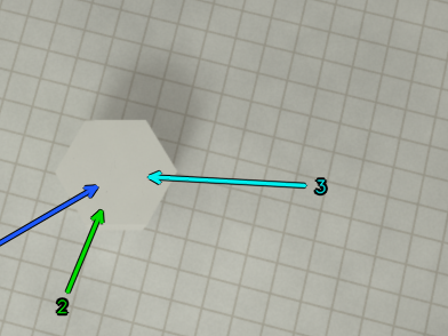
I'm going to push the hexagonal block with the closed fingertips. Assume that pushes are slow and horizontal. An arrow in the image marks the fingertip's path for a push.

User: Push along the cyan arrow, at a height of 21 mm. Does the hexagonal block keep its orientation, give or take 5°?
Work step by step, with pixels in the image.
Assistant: The push goes from (304, 185) to (150, 177).
In the image, it goes mostly left.
The center of mass is at (115, 178).
The push's line passes through the center of mass.
Pushing left, through the center of mass, slides it with almost no turn.
Answer: Yes
